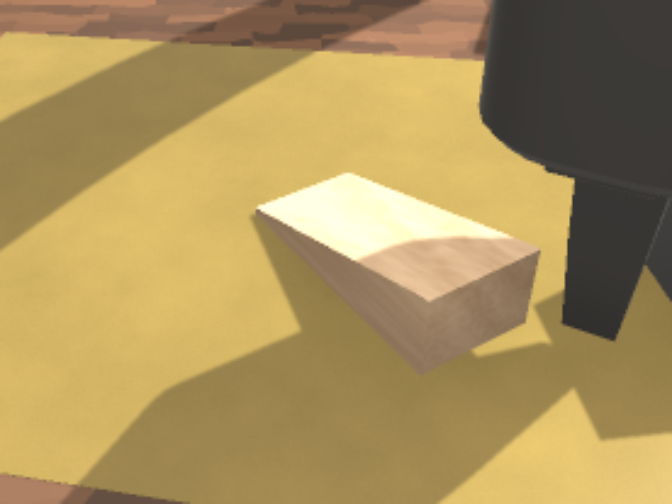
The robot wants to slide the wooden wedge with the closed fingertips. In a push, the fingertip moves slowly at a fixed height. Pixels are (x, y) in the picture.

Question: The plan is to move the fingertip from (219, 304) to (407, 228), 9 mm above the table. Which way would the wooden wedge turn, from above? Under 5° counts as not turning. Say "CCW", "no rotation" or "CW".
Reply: CW
